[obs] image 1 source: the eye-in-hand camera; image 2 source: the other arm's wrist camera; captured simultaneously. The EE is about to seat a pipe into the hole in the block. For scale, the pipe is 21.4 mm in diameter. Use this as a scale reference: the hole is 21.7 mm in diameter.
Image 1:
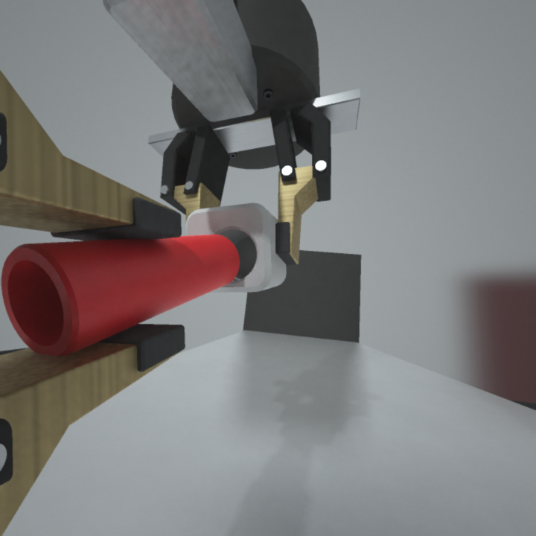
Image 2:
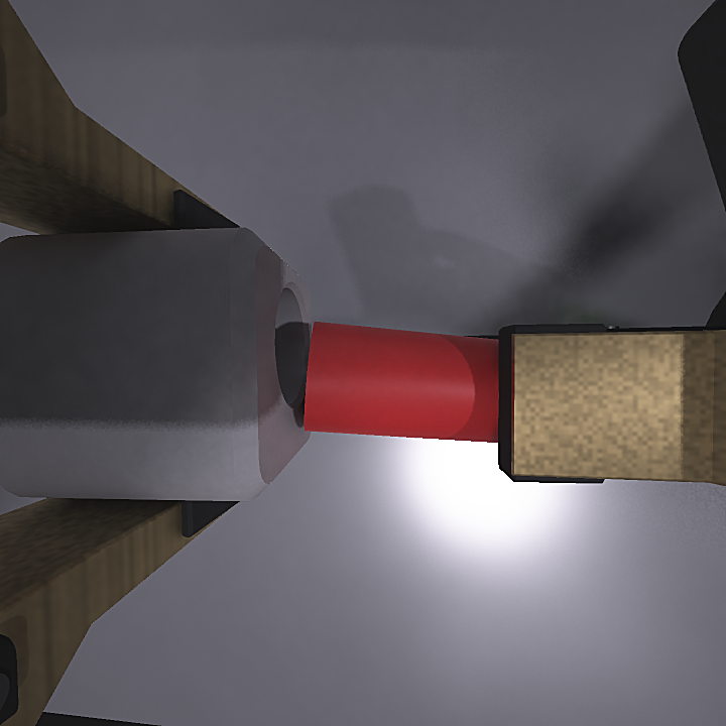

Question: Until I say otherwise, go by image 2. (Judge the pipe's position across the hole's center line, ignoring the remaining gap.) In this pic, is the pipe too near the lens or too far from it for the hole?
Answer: Too far
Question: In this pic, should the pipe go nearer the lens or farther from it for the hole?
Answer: Nearer
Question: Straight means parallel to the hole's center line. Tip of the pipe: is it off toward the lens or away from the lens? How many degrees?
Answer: Toward the lens, 10°
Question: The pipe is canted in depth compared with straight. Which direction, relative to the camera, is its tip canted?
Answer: Toward the camera
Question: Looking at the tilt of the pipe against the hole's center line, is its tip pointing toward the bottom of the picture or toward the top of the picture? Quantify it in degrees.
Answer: 6° up
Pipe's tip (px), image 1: (216, 260)
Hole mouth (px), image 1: (231, 254)
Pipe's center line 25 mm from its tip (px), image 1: (172, 271)
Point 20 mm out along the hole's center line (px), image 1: (206, 251)
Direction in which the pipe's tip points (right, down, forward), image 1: [0.34, -0.16, 0.93]
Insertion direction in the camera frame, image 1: [0.26, 0.01, 0.97]
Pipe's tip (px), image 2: (310, 375)
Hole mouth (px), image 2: (296, 346)
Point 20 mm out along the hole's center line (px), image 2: (402, 344)
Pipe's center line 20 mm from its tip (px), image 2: (409, 383)
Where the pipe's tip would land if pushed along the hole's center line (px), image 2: (299, 375)
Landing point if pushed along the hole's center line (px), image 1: (218, 260)
